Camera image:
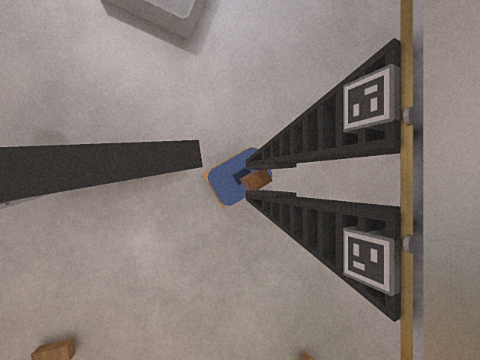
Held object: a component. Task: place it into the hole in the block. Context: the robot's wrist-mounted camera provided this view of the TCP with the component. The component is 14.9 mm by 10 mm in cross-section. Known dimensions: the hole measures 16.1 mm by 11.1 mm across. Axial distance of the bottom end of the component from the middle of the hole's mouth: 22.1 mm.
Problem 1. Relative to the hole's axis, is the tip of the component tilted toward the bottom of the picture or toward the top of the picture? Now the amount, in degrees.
0°
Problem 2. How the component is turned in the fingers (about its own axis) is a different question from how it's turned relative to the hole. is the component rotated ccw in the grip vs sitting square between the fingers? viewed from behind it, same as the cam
yes
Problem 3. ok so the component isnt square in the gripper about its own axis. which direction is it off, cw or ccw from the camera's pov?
ccw
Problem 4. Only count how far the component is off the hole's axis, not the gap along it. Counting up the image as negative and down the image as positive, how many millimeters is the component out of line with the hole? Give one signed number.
+3.0 mm
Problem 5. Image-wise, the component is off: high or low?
Low
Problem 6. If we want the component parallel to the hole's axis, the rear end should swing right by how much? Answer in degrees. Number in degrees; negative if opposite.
0
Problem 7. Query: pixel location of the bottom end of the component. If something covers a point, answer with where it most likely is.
(250, 179)
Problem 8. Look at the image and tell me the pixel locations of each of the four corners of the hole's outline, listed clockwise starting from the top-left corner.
(232, 175), (248, 166), (254, 177), (239, 186)
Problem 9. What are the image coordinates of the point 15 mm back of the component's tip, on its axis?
(255, 179)
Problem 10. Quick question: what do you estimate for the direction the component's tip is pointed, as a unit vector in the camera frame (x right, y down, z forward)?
[-0.17, -0.01, 0.98]
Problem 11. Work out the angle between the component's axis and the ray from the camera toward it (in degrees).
13
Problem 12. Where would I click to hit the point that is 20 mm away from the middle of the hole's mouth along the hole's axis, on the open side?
(248, 176)
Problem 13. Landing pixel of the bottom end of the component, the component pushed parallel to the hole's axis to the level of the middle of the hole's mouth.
(245, 179)
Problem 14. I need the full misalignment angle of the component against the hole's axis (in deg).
0
